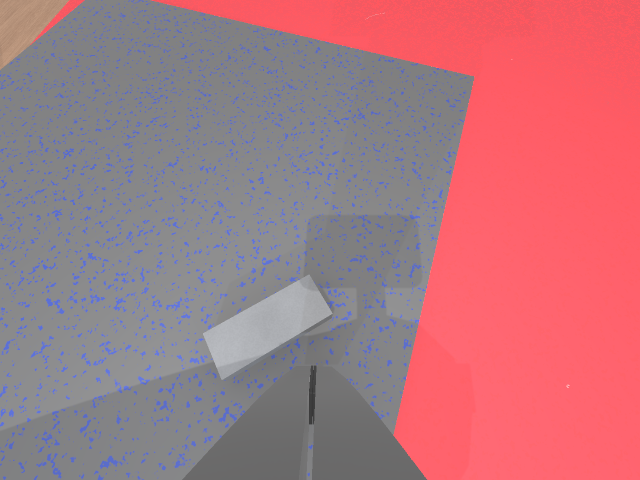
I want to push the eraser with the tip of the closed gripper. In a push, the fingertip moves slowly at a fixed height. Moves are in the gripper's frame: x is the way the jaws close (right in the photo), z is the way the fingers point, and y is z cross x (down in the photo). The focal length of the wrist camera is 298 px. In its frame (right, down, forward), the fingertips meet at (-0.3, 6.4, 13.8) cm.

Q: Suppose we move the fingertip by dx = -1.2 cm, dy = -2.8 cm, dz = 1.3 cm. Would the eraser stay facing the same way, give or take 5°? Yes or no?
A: No

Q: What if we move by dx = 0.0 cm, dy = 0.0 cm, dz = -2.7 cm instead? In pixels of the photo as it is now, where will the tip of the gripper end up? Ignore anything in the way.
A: (312, 411)

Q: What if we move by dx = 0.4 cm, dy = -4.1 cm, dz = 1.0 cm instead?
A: (322, 285)
